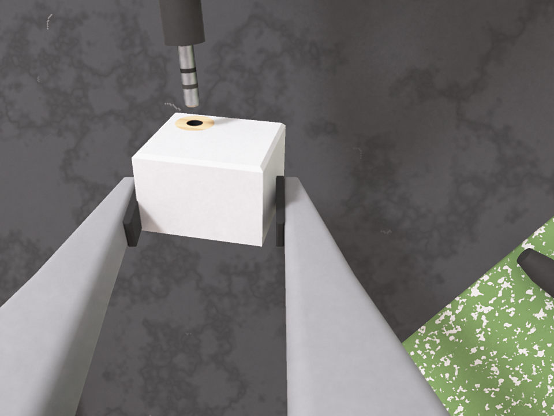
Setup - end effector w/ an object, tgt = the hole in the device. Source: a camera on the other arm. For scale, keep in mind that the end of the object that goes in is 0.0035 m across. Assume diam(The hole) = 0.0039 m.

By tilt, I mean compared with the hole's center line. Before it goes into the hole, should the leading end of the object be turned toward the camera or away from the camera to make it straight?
away
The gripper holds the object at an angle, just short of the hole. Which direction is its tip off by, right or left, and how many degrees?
Right, 4 degrees
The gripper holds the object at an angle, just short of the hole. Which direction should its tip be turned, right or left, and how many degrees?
Left, 4 degrees
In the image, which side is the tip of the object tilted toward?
Right
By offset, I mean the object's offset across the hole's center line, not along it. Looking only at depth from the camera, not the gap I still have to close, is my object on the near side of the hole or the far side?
It's on the near side.
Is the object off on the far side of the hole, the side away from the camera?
No
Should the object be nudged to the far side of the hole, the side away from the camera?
Yes
